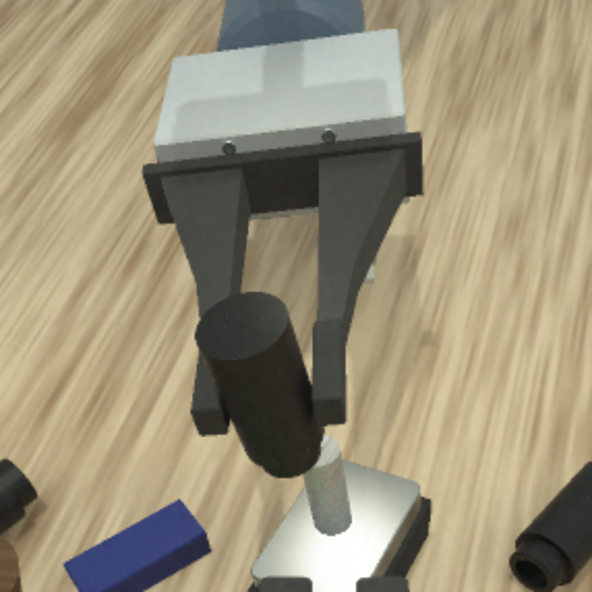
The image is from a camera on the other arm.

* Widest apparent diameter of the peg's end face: 43 px
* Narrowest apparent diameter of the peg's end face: 31 px
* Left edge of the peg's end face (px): [298, 455]
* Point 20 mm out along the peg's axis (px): [309, 402]
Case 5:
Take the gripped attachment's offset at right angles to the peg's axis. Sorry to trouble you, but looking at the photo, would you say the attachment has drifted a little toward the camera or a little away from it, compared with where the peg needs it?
toward
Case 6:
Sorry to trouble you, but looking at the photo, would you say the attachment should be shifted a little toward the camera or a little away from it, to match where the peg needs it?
away
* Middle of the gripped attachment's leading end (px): [290, 454]
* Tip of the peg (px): [318, 450]
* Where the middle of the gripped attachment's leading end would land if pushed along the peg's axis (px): [292, 461]
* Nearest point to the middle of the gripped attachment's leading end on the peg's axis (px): [317, 443]
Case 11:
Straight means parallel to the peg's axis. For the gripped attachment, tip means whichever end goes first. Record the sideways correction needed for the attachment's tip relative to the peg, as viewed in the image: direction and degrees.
Left, 5°
